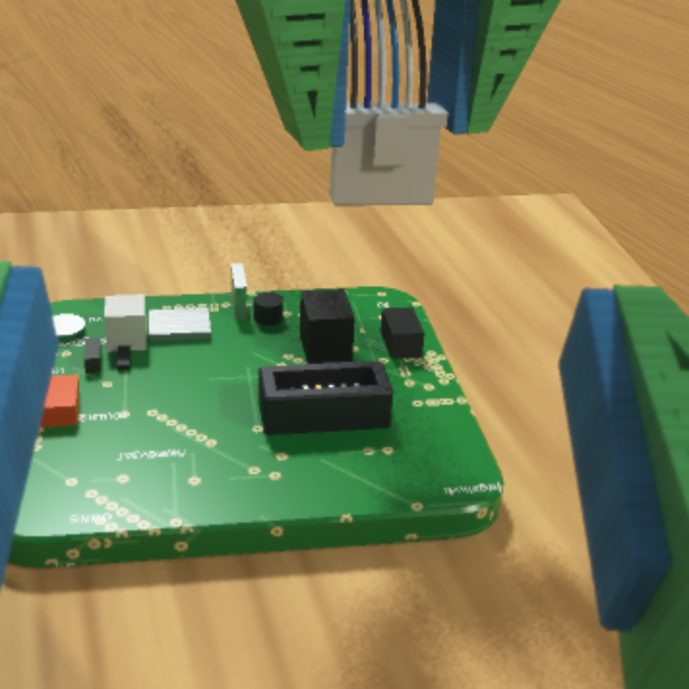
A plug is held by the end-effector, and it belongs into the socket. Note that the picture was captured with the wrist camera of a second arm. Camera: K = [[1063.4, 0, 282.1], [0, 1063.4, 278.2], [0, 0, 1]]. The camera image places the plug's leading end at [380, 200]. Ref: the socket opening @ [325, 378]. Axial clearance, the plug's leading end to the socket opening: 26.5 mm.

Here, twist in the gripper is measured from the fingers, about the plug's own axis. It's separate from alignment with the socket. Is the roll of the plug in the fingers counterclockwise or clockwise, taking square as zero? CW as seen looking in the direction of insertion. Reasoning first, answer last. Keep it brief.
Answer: Across its leading end, its midline runs from [331, 201] to [429, 200]
Square in the fingers, that would run from [333, 204] to [426, 196]
So it's rolled about 12° clockwise
Final answer: Clockwise

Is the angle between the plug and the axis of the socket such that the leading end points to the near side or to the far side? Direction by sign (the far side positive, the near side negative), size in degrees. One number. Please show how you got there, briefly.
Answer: If it were straight, the plug would be seen about 66° from end-on
It's seen about 69° from end-on
Its tail end leans 69 - 66 = 3° to the far side, so its leading end points to the near side
Final answer: -3

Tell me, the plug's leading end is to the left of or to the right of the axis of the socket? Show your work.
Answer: Leading end at [380, 200], socket at [325, 378]
Gap along the axis ≈ 26.5 mm
Pushed straight in, it lands at [371, 351]
Its miss has a component of 44.8 px right
Scale that way ≈ 6.34 px/mm
Offset = 44.8 / 6.34 = 7.1 mm
Final answer: Right

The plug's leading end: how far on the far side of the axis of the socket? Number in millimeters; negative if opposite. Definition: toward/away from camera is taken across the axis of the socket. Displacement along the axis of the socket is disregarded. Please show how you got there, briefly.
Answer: Leading end at [380, 200], socket at [325, 378]
Gap along the axis ≈ 26.5 mm
Pushed straight in, it lands at [371, 351]
Its miss has a component of 29.6 px to the far side
Scale that way ≈ 3.4 px/mm
Offset = 29.6 / 3.4 = 8.7 mm
Final answer: 8.7

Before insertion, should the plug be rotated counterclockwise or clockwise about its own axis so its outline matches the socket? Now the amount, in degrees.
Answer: 1° counterclockwise
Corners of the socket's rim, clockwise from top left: [272, 371], [372, 366], [378, 385], [276, 390]
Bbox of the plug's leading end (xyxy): [329, 195, 433, 206]
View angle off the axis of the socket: 57°
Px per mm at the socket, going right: 6.5
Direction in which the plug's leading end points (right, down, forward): [-0.03, 0.91, 0.42]
